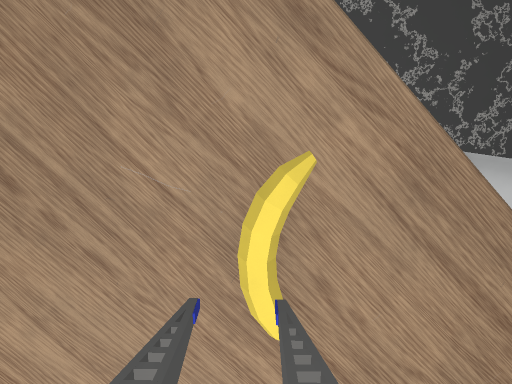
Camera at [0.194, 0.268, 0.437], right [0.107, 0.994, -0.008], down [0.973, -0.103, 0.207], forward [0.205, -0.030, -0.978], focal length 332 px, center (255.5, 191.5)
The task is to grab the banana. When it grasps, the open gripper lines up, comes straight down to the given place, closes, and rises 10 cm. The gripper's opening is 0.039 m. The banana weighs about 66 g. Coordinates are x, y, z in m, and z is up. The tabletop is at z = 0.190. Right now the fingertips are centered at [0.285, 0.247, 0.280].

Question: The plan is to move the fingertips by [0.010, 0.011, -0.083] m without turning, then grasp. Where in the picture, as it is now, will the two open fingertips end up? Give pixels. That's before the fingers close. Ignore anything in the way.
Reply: [234, 256] and [284, 257]

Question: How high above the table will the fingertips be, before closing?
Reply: 0.007 m

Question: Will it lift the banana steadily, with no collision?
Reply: Yes.

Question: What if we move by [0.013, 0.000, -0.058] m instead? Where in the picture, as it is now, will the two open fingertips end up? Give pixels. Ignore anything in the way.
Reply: [217, 275] and [272, 276]

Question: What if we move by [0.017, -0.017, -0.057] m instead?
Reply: [194, 284] and [249, 284]

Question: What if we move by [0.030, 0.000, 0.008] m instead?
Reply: [205, 364] and [281, 365]

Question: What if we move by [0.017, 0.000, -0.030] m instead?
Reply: [212, 302] and [275, 303]
